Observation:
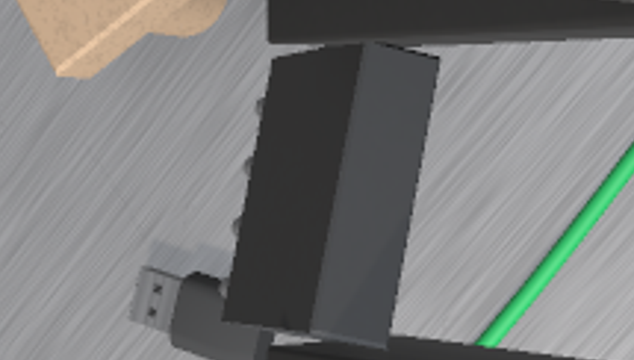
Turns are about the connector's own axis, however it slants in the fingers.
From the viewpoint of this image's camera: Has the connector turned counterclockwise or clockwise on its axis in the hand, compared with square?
Clockwise

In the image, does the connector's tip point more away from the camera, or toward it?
Away
